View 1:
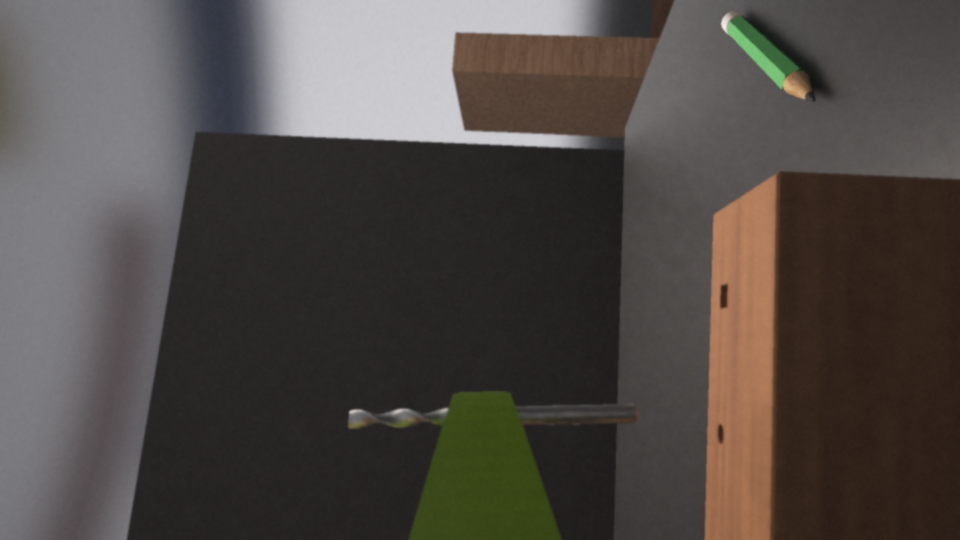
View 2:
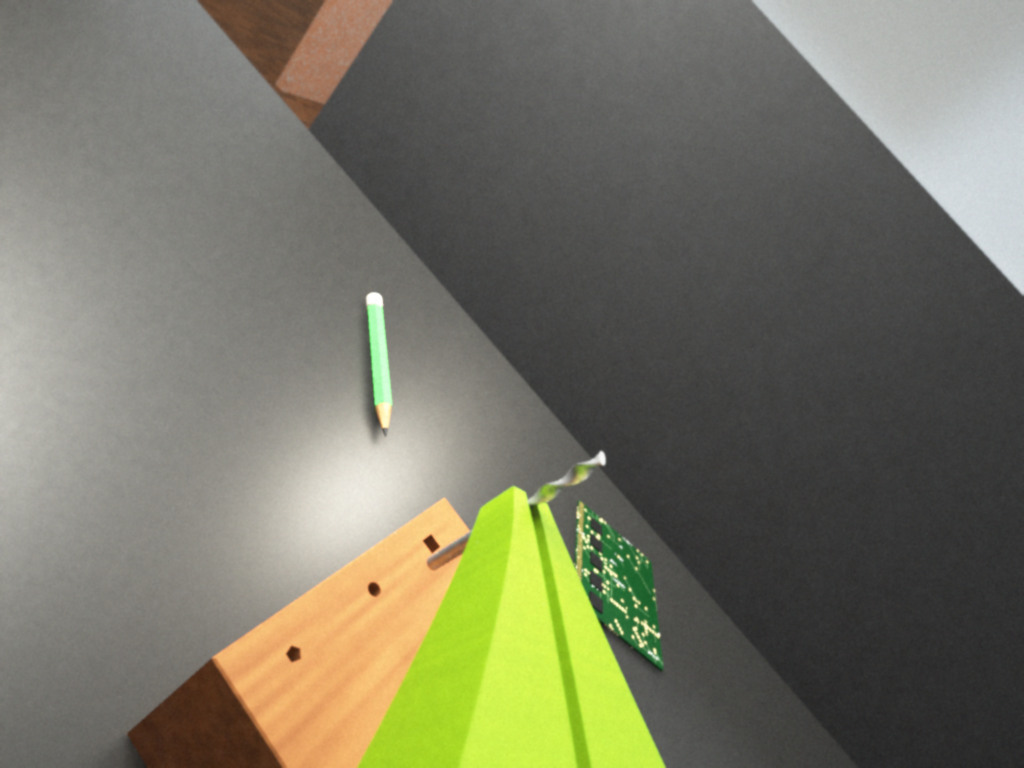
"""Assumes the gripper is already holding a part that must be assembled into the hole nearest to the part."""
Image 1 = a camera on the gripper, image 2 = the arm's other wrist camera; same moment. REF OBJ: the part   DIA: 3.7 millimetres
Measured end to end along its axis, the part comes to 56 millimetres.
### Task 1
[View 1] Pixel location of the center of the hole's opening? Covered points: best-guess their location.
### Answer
(720, 434)
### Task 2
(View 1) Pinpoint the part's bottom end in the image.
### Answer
(636, 413)
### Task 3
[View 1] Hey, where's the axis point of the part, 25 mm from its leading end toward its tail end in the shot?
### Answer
(509, 416)
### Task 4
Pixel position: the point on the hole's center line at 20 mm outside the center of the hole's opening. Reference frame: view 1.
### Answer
(619, 426)
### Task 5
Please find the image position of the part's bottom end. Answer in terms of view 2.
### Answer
(431, 564)
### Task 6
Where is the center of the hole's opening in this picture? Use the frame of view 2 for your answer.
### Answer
(374, 589)
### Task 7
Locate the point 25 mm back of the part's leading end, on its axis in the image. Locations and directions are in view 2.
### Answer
(497, 522)
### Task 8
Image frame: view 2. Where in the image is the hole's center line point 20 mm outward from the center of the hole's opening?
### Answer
(421, 552)
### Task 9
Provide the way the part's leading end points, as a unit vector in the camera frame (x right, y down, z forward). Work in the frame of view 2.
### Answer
[-0.68, 0.54, 0.50]
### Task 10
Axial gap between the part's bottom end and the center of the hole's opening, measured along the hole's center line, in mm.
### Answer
17.5 mm
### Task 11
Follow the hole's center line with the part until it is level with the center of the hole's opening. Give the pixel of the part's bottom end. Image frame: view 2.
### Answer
(390, 595)
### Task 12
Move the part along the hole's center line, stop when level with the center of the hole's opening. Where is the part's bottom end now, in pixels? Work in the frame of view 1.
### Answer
(726, 420)
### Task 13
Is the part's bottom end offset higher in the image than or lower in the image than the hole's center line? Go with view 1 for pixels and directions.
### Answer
Higher
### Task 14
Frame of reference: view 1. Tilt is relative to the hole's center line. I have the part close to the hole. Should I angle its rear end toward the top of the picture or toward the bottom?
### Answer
Top
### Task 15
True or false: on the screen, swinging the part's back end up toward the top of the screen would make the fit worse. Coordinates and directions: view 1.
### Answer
False
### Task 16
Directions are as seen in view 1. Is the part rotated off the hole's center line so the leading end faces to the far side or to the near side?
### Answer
Far side
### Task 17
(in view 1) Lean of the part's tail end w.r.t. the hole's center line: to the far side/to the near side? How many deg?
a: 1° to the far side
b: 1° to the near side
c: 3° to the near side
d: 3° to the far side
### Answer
c
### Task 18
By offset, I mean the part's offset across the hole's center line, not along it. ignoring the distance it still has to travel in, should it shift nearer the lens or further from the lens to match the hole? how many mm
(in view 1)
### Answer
further from the lens, 4.2 mm
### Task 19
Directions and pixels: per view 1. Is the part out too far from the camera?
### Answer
No
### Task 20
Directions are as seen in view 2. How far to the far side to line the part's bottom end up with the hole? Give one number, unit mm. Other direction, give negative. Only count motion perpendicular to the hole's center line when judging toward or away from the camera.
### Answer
-3.3
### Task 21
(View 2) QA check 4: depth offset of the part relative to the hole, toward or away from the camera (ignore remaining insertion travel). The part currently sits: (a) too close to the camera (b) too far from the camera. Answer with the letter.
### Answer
b
